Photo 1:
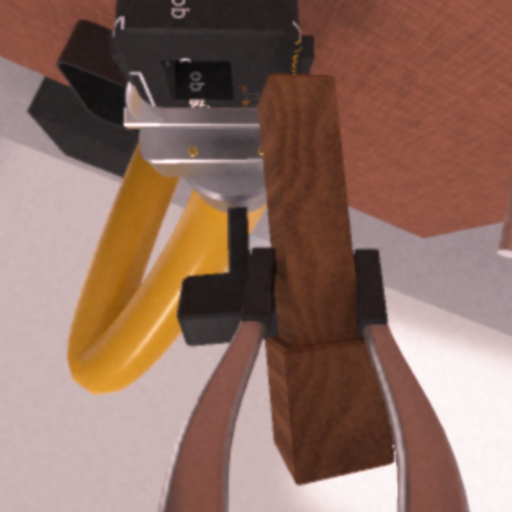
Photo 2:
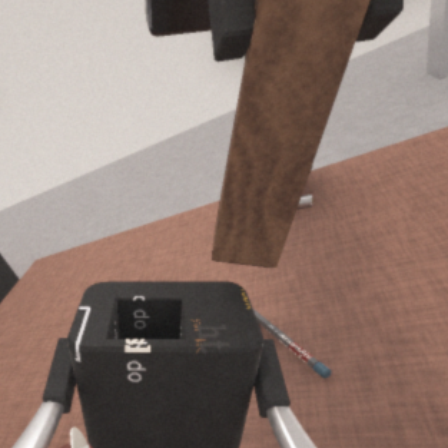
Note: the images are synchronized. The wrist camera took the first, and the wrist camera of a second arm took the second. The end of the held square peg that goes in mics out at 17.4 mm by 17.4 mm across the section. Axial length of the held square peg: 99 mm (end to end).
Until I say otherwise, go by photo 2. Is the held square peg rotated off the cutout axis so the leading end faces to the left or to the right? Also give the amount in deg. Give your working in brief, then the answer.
Leading end at (242, 250)
30 mm back along its center line: (271, 135)
If it were straight, that would be at (260, 131)
The difference has a component of 9.5 px to the right
At about 4.45 px/mm, that's 9.5 / 4.45 = 2.1 mm
Its tail end leans asin(2.1 / 30) = 4° that way, so its leading end points to the left
=> 4 degrees left

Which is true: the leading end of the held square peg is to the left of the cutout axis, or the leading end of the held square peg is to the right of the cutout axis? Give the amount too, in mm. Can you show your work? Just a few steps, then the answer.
Leading end at (242, 250), cutout at (147, 316)
Gap along the axis ≈ 12.6 mm
Pushed straight in, it lands at (236, 288)
Its miss has a component of 86.9 px to the right
Scale that way ≈ 3.4 px/mm
Offset = 86.9 / 3.4 = 25.6 mm
=> 25.6 mm right

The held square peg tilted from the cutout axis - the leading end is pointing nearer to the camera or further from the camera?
further

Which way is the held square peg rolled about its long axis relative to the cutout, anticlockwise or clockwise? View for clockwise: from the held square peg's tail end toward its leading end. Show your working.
Across its leading end, its midline runs from (216, 247) to (269, 253)
Matched to the cutout, that would run from (216, 249) to (268, 251)
So it's rolled about 8° clockwise
=> clockwise

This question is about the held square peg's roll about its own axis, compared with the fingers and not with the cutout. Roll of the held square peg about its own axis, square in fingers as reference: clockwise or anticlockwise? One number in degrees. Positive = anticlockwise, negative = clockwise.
-17

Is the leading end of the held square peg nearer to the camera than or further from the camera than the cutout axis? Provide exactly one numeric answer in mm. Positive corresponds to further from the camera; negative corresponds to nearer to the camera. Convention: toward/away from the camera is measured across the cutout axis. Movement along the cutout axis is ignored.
18.6

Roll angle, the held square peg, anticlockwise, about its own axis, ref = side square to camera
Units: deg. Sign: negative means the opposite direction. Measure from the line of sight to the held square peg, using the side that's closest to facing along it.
7
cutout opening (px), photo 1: (200, 83)
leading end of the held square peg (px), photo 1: (293, 88)
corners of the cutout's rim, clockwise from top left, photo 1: (161, 61), (230, 62), (233, 101), (174, 101)
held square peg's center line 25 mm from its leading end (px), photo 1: (302, 176)
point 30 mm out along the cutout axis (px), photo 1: (200, 171)
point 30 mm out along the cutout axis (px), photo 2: (144, 208)
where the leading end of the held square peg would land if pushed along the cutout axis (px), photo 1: (291, 48)

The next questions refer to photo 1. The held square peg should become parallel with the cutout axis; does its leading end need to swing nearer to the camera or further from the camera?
further
